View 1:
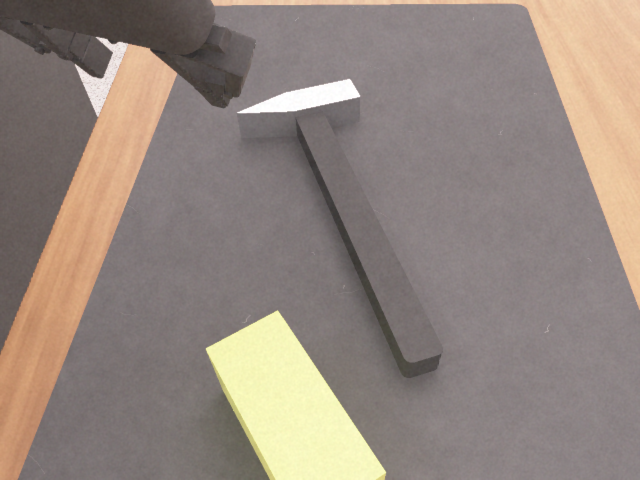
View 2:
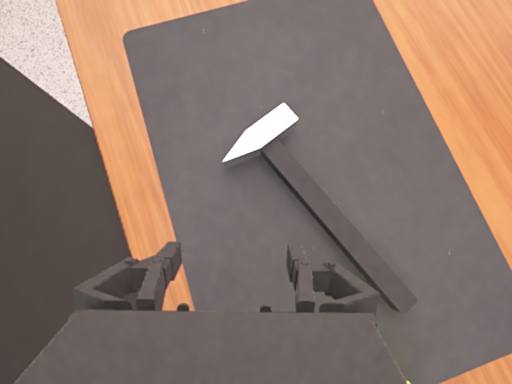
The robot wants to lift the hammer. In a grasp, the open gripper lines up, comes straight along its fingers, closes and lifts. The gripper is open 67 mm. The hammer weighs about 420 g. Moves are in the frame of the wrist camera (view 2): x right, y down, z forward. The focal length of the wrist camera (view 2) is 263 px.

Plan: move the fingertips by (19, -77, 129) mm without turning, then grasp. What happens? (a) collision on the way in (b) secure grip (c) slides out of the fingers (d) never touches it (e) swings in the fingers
a
